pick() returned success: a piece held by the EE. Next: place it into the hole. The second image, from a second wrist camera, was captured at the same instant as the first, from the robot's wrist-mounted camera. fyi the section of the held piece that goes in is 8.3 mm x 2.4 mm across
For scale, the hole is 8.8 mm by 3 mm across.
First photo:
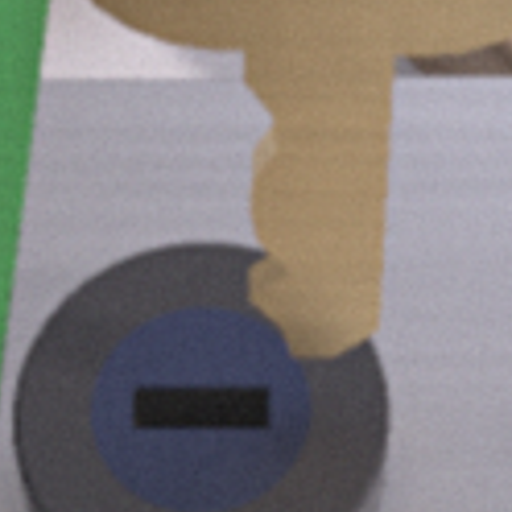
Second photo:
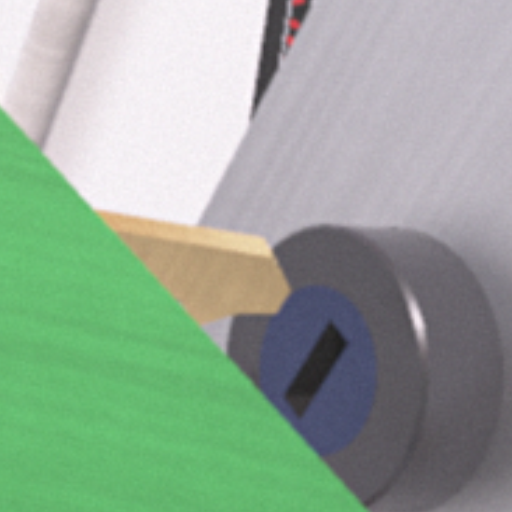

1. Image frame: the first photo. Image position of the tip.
(312, 341)
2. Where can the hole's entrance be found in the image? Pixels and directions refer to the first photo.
(201, 408)
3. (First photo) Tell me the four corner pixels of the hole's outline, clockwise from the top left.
(133, 387), (269, 386), (269, 429), (132, 430)
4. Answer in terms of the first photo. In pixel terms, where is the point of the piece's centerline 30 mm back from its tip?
(319, 15)
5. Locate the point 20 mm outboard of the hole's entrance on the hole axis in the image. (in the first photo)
(191, 268)
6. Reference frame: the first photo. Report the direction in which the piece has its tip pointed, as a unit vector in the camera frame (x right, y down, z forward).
[-0.01, 0.71, 0.71]
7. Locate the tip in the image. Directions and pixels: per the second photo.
(278, 292)
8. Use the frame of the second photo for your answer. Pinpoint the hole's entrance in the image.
(315, 370)
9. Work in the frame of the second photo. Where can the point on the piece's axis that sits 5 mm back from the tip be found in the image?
(222, 282)
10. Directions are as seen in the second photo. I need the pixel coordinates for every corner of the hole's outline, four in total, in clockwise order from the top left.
(330, 319), (349, 343), (300, 420), (283, 395)
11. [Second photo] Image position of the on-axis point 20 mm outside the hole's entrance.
(112, 368)
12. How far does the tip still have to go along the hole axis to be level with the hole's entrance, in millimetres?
6.8 mm
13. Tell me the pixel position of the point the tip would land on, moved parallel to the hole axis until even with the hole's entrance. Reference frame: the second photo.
(346, 294)
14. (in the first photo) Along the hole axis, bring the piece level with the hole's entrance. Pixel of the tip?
(311, 386)
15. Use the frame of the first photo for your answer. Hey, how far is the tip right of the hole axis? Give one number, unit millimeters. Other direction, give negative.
+7.2
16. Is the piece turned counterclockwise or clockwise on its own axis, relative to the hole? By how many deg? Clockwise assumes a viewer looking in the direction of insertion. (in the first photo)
Clockwise, 1.8°
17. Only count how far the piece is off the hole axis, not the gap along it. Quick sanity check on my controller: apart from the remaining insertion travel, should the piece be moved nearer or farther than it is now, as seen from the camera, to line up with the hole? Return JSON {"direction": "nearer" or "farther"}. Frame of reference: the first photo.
{"direction": "nearer"}
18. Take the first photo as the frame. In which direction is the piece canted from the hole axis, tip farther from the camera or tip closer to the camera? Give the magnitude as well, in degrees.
Closer, 10.6°
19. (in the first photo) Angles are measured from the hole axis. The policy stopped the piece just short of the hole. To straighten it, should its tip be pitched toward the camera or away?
Its tip should be pitched away from the camera.
